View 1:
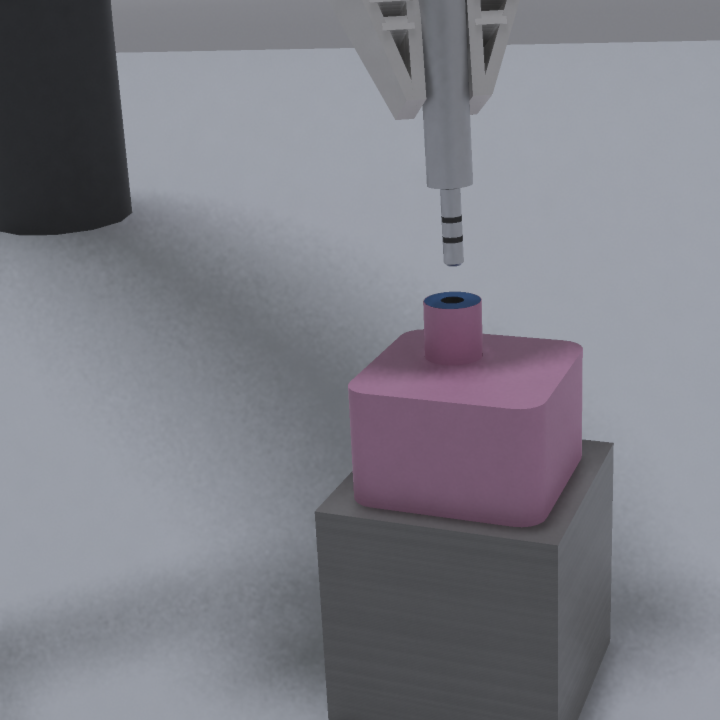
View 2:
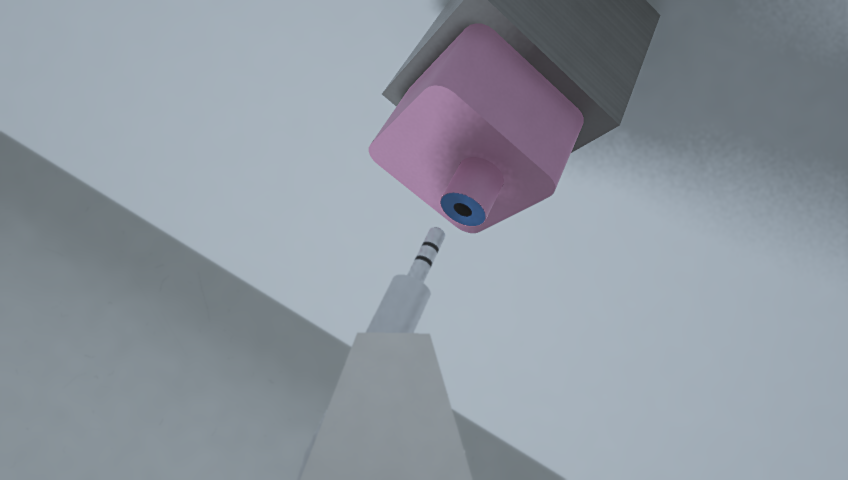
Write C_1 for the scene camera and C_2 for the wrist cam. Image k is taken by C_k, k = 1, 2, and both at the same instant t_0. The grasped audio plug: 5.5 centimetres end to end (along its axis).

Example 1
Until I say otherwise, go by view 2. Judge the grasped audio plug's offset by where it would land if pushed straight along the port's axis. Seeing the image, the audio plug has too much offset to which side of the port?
The left
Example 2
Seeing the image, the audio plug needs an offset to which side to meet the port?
The right
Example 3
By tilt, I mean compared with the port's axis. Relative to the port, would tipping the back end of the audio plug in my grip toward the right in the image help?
No
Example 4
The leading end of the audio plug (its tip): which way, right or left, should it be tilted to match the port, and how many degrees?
Right, 2°
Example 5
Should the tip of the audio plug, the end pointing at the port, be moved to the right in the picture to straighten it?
Yes
